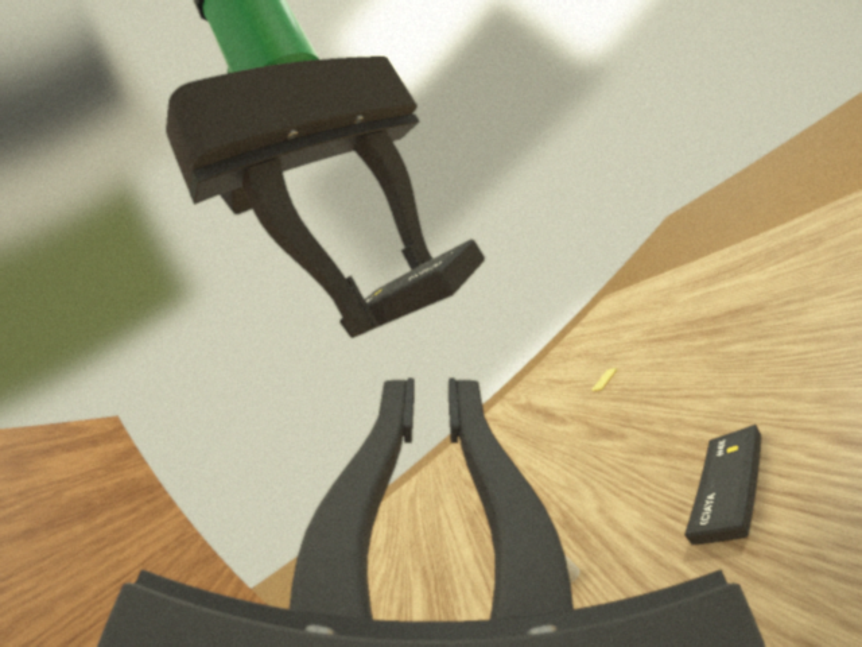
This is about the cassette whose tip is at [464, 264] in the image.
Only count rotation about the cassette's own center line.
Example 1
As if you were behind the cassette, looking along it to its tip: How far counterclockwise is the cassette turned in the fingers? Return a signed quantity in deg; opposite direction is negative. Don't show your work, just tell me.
-7
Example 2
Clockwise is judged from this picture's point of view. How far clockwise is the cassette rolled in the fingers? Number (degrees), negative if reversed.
-7
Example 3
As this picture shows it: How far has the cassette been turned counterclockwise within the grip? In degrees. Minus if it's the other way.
7
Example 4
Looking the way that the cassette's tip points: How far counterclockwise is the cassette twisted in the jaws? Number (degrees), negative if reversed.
-7
